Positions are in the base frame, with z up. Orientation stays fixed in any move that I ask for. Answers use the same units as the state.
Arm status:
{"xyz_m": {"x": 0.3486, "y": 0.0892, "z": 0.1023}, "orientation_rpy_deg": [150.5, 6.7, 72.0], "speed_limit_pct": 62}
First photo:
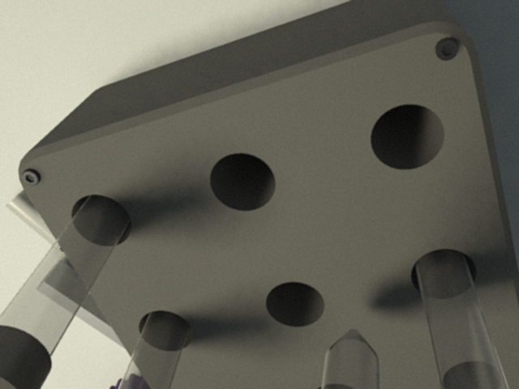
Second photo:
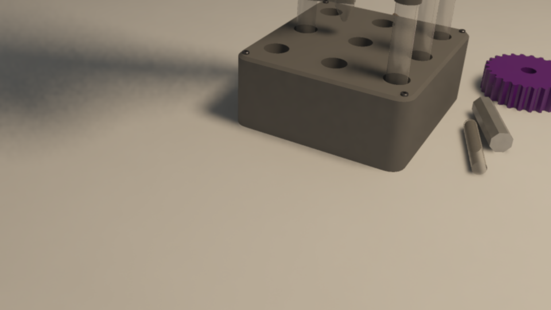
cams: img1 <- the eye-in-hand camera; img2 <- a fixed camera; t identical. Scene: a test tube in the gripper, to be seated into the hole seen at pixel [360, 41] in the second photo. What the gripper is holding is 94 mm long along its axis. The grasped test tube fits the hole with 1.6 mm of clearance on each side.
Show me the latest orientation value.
[150.5, 6.7, 72.0]
